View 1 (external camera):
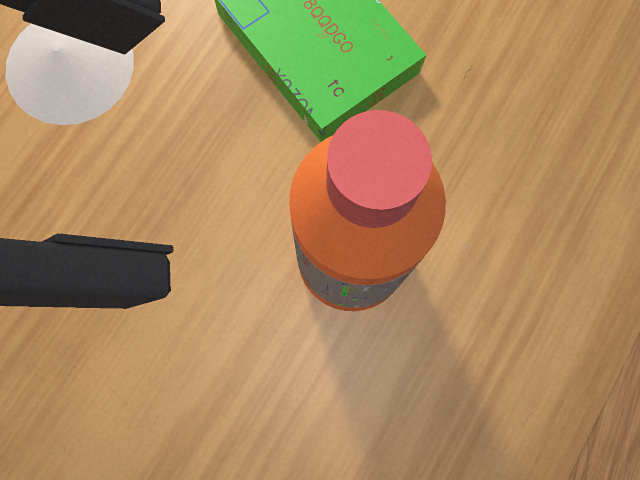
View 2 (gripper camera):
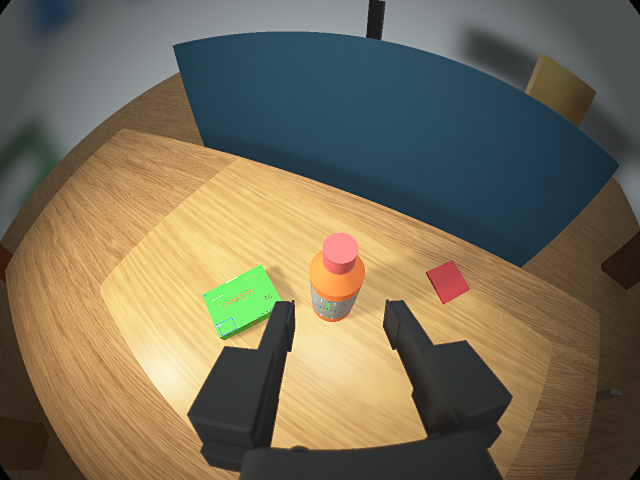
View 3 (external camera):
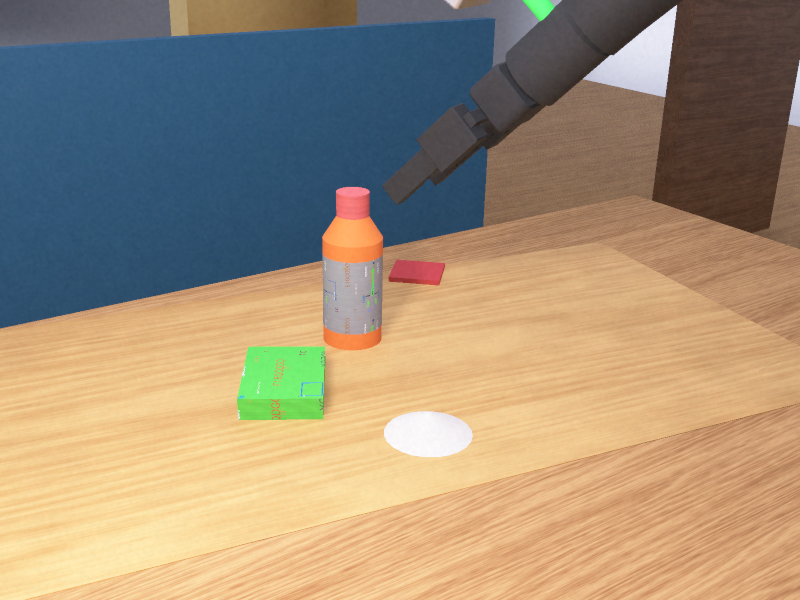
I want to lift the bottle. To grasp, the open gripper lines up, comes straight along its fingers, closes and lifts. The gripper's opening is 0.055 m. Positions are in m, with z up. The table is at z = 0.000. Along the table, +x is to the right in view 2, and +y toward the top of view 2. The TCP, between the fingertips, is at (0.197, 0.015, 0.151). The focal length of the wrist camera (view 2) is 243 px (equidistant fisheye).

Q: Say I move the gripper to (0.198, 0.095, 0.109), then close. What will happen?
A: It's held firmly, and lifts cleanly.
